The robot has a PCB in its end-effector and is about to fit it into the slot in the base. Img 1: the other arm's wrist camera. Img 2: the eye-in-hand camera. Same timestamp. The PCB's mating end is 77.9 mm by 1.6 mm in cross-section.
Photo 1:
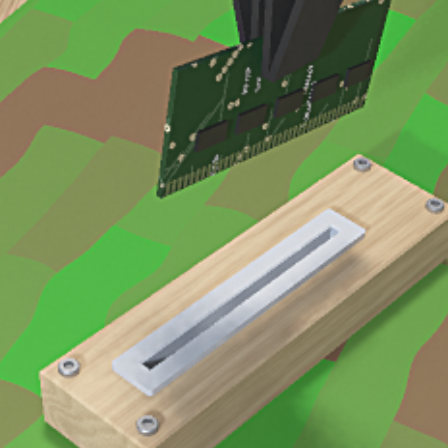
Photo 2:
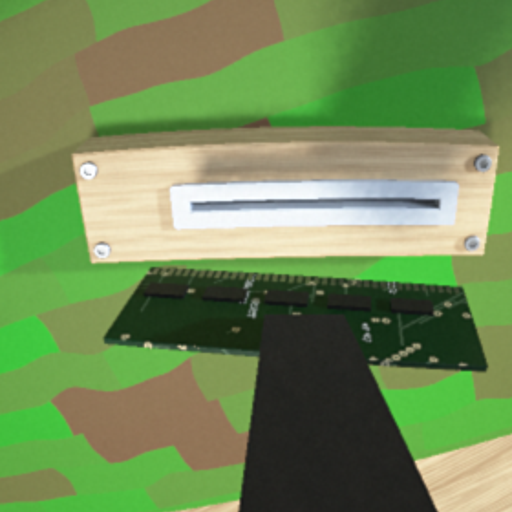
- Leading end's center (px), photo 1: (268, 148)
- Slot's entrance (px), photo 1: (247, 292)
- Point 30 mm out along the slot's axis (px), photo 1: (253, 206)
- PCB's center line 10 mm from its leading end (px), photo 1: (275, 113)
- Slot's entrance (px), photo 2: (316, 204)
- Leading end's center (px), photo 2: (304, 278)
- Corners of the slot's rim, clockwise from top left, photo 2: (190, 202), (439, 199), (438, 208), (191, 212)
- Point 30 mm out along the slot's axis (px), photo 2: (324, 246)
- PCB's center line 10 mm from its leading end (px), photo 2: (300, 298)
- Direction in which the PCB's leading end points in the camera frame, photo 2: [0.13, -0.51, 0.85]
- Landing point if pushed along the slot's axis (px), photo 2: (297, 208)
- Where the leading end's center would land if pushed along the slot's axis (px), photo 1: (257, 279)

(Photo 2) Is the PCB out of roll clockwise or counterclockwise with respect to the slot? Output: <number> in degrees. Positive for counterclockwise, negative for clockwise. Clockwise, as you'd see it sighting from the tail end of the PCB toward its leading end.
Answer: -1.3

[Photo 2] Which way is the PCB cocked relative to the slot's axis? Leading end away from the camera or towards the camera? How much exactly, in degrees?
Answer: 2.8 deg away

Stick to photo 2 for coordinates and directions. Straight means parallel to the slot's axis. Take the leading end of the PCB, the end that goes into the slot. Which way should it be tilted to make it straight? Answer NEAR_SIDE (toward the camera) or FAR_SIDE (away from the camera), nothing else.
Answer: NEAR_SIDE

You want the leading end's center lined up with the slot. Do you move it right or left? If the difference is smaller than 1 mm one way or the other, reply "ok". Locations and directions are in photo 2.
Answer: Right

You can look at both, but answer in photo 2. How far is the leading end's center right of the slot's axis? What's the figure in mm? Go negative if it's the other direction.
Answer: -6.1

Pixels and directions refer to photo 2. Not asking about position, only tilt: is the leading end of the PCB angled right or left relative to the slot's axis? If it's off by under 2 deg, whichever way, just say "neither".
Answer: Right

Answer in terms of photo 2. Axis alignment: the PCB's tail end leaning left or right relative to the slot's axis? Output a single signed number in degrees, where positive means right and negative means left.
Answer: -7.0
